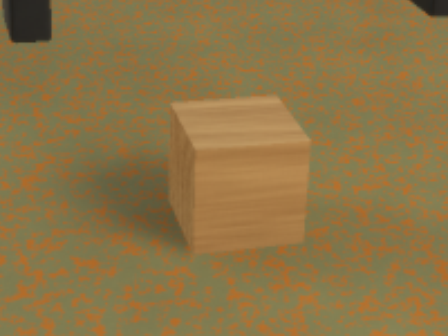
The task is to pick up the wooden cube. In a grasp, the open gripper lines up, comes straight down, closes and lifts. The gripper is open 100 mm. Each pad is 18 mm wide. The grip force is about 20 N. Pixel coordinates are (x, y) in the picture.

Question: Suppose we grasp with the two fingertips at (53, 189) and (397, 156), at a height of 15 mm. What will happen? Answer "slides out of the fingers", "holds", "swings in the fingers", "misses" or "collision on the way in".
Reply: holds
